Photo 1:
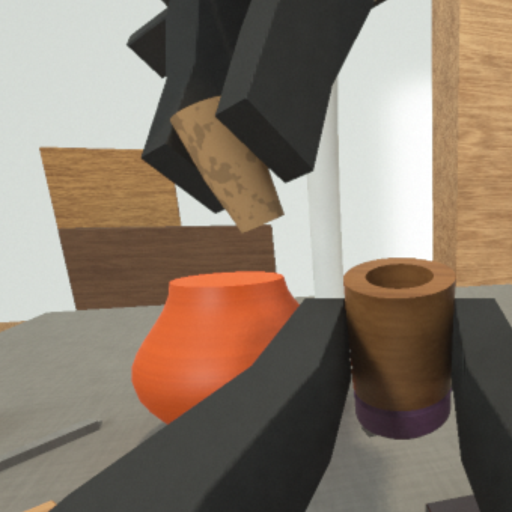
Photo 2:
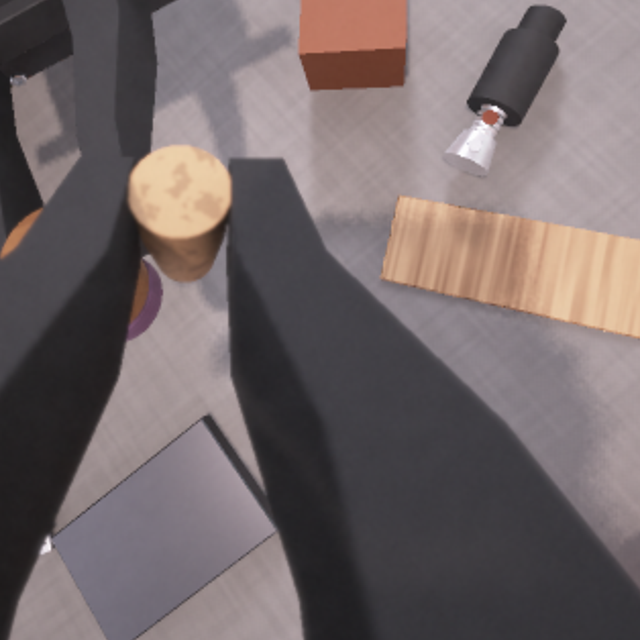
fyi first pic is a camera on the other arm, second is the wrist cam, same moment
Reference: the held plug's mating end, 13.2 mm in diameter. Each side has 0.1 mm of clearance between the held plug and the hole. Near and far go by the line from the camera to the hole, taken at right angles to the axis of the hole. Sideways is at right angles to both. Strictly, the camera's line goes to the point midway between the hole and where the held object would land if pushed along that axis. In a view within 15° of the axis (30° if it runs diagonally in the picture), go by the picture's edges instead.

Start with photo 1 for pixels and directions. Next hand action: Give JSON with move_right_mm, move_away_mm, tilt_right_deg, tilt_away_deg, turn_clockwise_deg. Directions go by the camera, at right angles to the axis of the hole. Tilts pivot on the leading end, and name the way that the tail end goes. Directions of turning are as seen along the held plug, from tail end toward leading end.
{"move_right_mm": 26.6, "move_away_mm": -21.7, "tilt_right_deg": 19, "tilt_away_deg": -10, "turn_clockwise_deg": 0}
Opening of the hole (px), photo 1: [399, 275]
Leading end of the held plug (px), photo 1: [263, 223]
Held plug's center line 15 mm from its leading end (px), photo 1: [228, 154]
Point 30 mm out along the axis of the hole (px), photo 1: [394, 102]
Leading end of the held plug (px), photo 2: [185, 254]
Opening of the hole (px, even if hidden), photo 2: [44, 255]
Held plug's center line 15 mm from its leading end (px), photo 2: [182, 217]
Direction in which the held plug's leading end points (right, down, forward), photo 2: [-0.03, 0.40, 0.91]
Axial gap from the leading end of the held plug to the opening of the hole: 6.2 mm
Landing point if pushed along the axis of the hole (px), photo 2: [199, 265]
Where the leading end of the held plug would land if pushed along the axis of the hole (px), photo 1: [268, 250]
